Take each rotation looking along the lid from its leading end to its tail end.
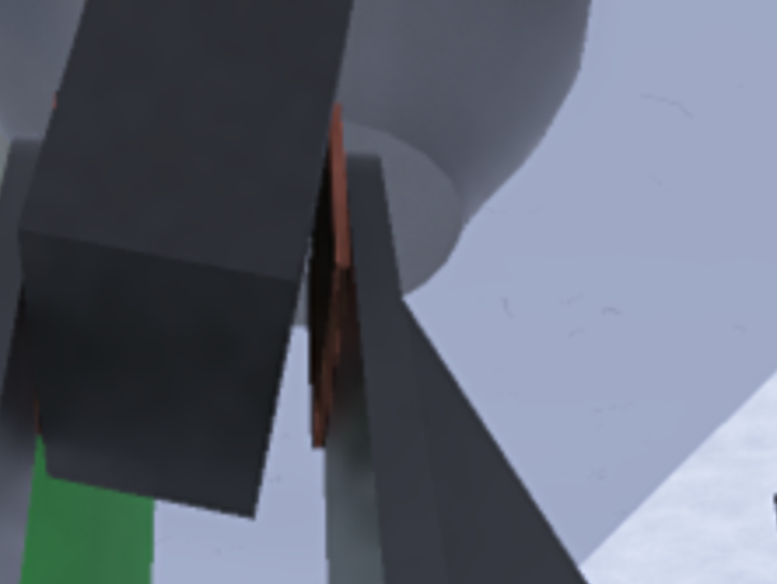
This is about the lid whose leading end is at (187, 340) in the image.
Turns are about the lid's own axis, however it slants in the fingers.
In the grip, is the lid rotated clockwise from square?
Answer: no
